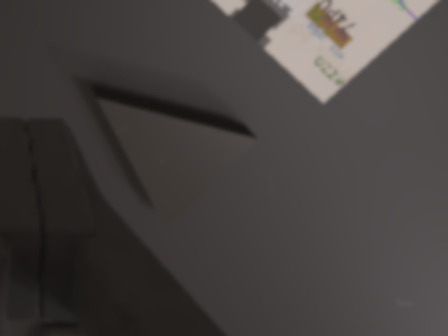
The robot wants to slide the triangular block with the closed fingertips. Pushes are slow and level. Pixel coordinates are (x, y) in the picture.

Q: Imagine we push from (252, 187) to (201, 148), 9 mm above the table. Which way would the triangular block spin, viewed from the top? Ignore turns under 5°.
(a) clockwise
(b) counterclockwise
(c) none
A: b

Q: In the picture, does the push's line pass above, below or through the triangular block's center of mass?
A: Above it

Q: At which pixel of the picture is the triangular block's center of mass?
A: (169, 149)

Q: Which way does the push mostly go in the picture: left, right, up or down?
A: left
